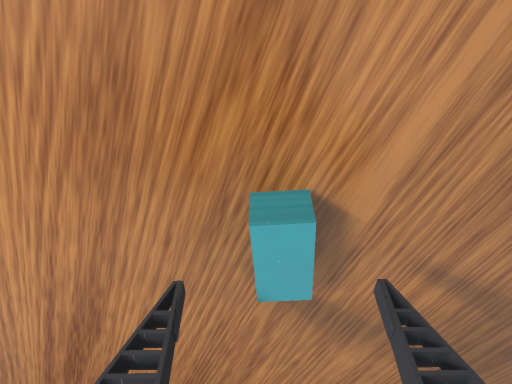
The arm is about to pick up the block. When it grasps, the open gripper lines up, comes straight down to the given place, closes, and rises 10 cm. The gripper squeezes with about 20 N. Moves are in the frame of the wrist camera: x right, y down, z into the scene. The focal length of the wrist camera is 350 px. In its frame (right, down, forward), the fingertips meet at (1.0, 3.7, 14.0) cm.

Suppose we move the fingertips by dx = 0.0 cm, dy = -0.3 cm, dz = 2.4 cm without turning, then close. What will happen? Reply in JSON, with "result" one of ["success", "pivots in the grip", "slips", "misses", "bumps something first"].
{"result": "success"}
